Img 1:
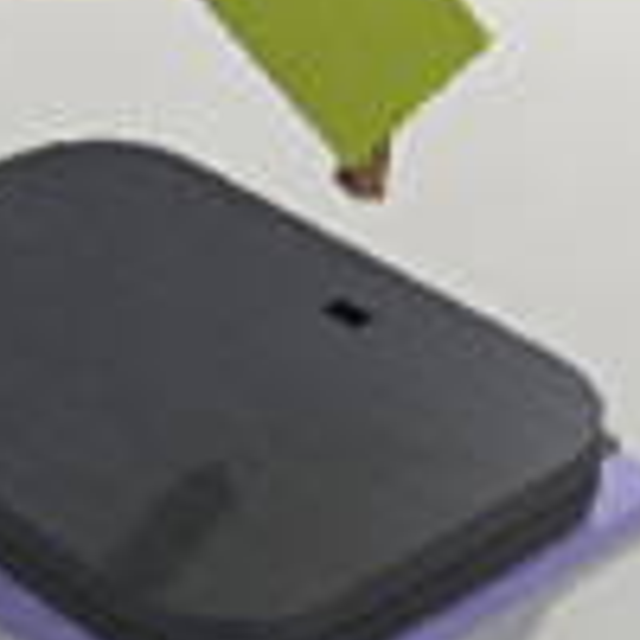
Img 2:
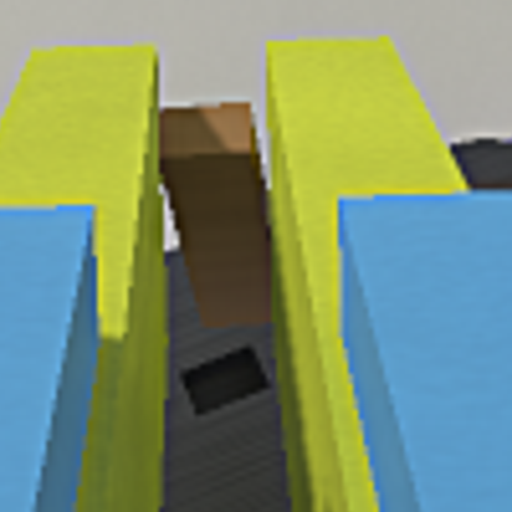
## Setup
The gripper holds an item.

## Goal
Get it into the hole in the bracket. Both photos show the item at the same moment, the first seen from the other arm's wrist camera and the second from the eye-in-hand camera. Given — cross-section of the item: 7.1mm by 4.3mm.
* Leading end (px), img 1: (359, 190)
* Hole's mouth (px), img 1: (347, 313)
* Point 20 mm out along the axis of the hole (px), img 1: (345, 179)
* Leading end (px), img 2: (244, 302)
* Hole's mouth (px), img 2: (224, 380)
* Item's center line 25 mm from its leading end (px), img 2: (206, 142)
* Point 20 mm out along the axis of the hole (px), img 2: (222, 311)
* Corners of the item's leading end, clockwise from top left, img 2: (202, 283), (284, 276), (286, 321), (202, 328)
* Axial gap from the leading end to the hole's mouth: 19 mm
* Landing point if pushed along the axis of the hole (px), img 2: (244, 368)
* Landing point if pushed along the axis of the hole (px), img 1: (360, 318)
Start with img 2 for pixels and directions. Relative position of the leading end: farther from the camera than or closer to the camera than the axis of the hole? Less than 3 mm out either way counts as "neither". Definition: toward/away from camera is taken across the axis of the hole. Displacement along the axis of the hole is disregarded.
neither
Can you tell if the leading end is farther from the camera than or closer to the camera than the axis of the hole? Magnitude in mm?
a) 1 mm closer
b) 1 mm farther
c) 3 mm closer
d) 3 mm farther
b
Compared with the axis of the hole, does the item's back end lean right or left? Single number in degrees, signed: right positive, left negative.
-6
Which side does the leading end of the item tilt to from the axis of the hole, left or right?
Right
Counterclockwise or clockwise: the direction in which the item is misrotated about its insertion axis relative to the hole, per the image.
clockwise
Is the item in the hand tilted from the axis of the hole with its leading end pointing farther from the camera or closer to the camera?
Closer
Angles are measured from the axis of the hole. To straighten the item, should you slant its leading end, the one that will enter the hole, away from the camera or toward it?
away
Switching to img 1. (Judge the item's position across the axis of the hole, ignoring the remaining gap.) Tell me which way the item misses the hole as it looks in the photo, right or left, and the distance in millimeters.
Right, 2 millimeters
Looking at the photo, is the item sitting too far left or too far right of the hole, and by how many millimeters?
Too far right, 2 mm
